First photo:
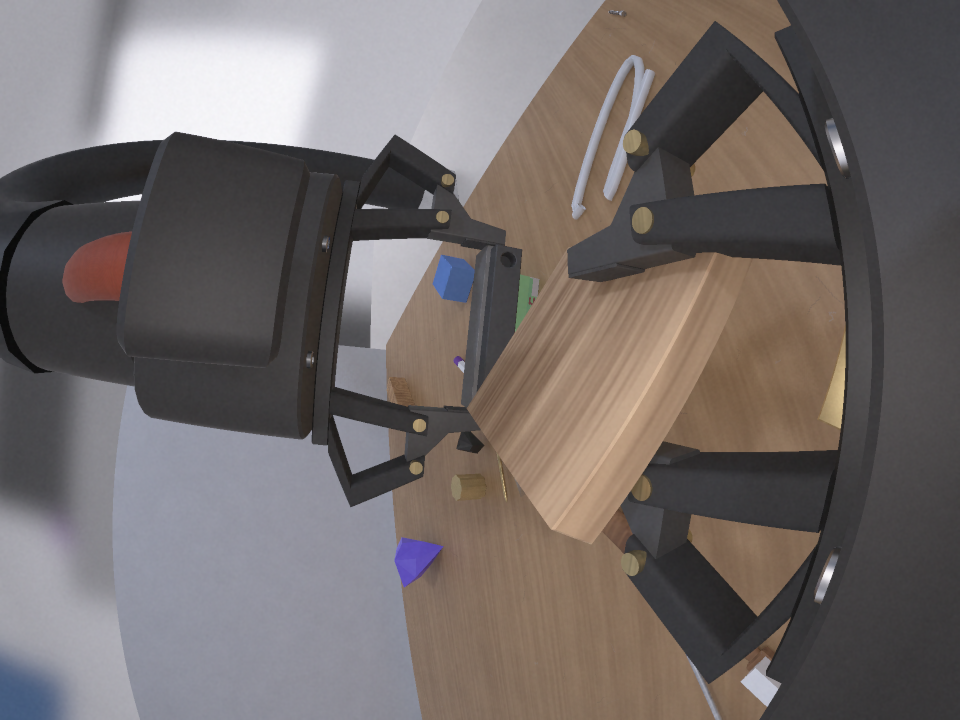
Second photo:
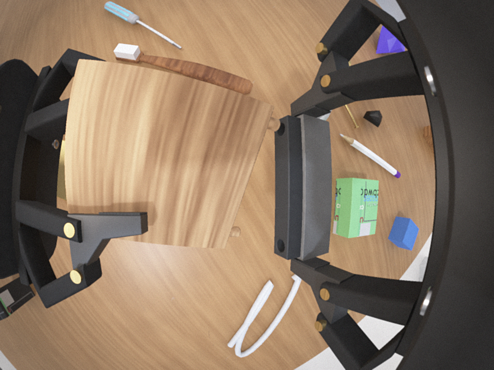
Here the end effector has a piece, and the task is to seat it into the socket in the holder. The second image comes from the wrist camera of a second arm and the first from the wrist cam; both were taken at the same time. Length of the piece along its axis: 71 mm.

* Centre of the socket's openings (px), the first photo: (502, 326)
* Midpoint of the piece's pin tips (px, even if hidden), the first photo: (523, 332)
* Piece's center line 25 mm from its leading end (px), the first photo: (556, 342)
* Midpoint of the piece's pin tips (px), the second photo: (256, 183)
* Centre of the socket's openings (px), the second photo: (281, 187)
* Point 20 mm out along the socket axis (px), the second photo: (234, 188)
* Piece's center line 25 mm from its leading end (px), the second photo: (194, 172)
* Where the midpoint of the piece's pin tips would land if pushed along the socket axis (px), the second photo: (274, 183)
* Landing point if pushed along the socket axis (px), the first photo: (514, 333)
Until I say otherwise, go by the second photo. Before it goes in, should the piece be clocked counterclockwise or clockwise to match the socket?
counterclockwise
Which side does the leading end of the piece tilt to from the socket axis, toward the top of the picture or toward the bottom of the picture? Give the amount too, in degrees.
8.8° down
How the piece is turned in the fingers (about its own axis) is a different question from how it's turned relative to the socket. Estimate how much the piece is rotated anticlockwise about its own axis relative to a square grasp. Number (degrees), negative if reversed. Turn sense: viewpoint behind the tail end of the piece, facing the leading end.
-31.6
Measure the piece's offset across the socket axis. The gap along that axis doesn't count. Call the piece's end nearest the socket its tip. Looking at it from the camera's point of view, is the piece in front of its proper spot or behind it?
behind
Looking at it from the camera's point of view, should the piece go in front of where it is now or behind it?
front
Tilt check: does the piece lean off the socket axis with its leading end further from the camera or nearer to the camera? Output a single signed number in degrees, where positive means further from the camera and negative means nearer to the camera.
0.4
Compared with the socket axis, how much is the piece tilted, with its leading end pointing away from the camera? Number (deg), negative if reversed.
0.4
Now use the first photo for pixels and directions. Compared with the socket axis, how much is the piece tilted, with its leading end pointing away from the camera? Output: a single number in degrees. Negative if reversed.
2.8
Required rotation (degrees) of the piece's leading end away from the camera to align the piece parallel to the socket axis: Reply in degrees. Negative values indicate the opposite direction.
-2.8
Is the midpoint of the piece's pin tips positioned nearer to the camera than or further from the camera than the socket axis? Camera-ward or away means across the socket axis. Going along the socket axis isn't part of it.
Further
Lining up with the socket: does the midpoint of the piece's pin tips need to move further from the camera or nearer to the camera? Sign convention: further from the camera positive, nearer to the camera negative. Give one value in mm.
-4
